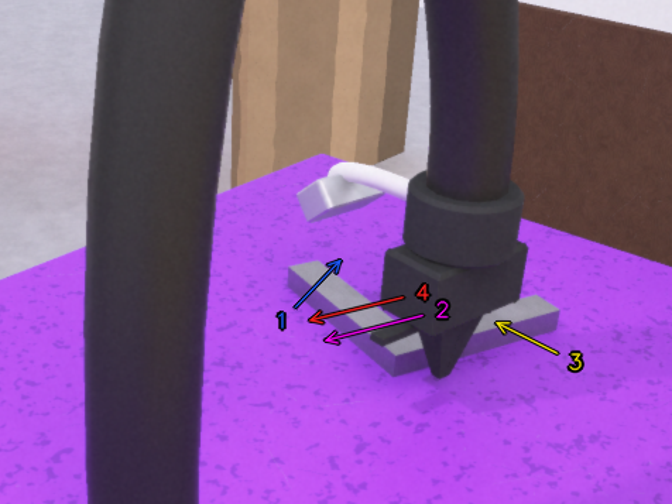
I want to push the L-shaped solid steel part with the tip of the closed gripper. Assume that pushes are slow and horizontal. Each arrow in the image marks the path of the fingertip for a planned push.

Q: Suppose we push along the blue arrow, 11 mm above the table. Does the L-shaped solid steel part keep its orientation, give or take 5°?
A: No
